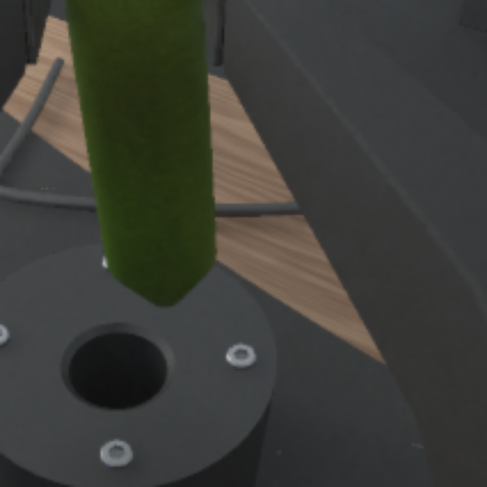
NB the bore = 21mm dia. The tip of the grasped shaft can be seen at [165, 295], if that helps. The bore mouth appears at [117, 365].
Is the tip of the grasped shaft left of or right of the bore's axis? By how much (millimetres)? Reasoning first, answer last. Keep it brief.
Leading end at [165, 295], bore at [117, 365]
Gap along the axis ≈ 30.1 mm
Pushed straight in, it lands at [165, 386]
Its miss has a component of 46.9 px right
Scale that way ≈ 4.82 px/mm
Offset = 46.9 / 4.82 = 9.7 mm
Answer: 9.7 mm right

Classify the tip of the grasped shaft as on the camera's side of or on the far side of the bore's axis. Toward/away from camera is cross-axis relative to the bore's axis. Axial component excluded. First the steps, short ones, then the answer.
Leading end at [165, 295], bore at [117, 365]
Gap along the axis ≈ 30.1 mm
Pushed straight in, it lands at [165, 386]
Its miss has a component of 23.1 px towards the camera
Scale that way ≈ 3.76 px/mm
Offset = 23.1 / 3.76 = 6.1 mm
Answer: camera's side

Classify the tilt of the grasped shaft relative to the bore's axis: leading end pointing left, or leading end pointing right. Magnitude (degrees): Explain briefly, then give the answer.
Leading end at [165, 295]
50 mm back along its center line: [140, 62]
If it were straight, that would be at [165, 61]
The difference has a component of 25.0 px left
At about 7.06 px/mm, that's 25.0 / 7.06 = 3.5 mm
Its top leans asin(3.5 / 50) = 4° that way, so its leading end points right
Answer: 4° right
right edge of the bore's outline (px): [167, 363]
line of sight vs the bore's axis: 36°
